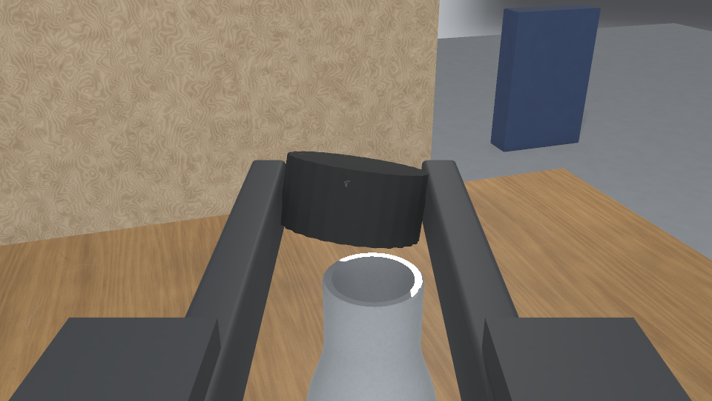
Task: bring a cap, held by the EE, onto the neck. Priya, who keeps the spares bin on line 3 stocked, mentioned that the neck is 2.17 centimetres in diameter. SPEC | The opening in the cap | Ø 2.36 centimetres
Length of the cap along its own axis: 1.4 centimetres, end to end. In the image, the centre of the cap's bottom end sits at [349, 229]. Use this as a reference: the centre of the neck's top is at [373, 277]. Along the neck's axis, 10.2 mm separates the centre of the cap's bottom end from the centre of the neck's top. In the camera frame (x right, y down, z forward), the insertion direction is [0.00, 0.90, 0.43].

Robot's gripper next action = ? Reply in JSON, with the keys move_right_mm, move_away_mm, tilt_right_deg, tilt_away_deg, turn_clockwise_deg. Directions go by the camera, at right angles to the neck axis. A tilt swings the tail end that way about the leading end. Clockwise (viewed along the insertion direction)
{"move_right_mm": 5.1, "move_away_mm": -2.9, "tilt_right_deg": -8, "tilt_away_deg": -17, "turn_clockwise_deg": 0}
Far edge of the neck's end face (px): [372, 252]
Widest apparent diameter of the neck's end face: 98 px
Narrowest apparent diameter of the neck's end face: 54 px
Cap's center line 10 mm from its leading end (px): [355, 182]
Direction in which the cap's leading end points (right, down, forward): [-0.14, 0.98, 0.16]
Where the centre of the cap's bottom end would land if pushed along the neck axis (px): [349, 270]
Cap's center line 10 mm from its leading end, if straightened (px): [348, 185]
